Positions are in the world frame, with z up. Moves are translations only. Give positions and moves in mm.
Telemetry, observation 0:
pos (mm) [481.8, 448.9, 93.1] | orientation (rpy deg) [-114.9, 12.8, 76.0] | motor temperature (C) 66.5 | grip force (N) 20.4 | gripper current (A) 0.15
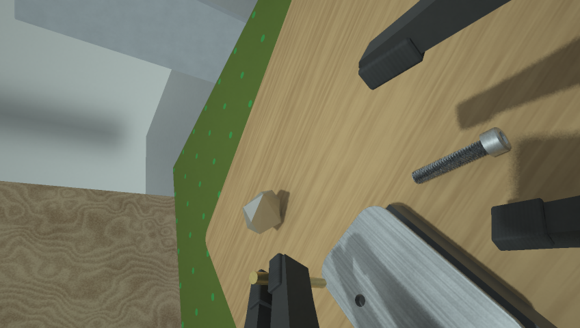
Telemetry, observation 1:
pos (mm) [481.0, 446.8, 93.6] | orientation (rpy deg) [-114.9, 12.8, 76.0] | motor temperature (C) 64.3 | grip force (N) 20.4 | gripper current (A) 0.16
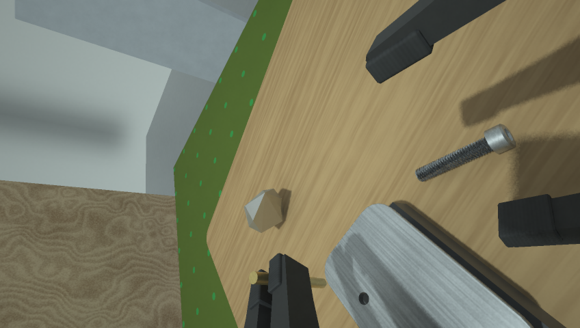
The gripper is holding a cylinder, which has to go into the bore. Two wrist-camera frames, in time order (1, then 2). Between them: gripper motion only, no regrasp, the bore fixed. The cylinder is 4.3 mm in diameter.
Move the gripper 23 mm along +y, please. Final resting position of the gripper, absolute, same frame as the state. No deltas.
[481.0, 469.8, 93.6]
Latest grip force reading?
20.4 N
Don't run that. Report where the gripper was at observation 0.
[481.8, 448.9, 93.1]
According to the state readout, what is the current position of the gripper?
[481.0, 446.8, 93.6]
